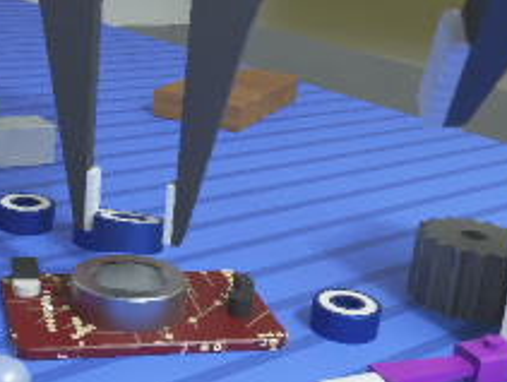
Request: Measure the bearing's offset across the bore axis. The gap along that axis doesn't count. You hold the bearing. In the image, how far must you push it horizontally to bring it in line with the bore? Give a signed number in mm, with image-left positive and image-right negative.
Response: -1.5 mm

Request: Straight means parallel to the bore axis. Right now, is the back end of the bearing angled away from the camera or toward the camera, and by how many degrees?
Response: Away from the camera, 12 degrees

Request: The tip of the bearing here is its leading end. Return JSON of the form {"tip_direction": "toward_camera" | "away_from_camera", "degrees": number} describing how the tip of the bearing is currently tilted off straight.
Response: {"tip_direction": "toward_camera", "degrees": 12}
